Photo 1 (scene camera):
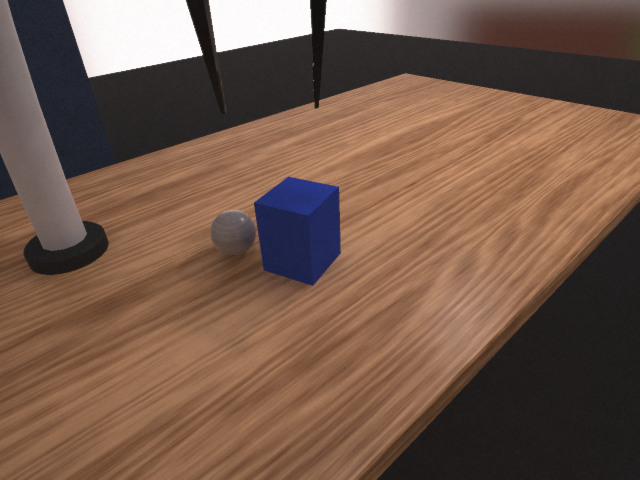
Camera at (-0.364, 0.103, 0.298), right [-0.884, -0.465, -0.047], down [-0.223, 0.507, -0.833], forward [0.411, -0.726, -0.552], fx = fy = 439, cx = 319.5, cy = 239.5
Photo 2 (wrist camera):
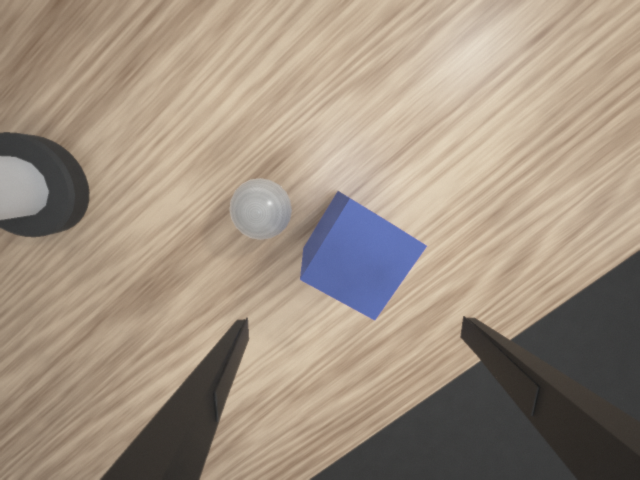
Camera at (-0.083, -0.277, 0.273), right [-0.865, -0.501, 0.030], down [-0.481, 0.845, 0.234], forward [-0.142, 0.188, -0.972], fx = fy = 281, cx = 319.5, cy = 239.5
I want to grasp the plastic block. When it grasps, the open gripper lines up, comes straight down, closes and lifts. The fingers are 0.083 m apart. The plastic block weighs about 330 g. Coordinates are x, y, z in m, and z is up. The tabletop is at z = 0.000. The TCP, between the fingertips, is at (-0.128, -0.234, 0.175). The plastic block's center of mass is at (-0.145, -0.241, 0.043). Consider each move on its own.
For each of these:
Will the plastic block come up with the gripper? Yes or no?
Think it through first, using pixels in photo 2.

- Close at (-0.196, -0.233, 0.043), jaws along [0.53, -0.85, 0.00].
Open fingertips: (398, 236) and (396, 324)
Their height above the table: 0.043 m
Way in: a finger hits the plastic block at (424, 249).
Answer: No

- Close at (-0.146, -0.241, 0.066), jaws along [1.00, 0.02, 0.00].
Open fingertips: (311, 230) and (403, 279)
Their height above the table: 0.066 m
Way in: clear.
The fingers overlap it by 0.021 m from their tips.
Width at the pads: 0.063 m
Once gripped, the pads press on it head-on.
Weight: about 330 g
Center of mass: (354, 247), 0.001 m horizontally from the middle of where it's gripped
The pads can hold that.
Answer: Yes
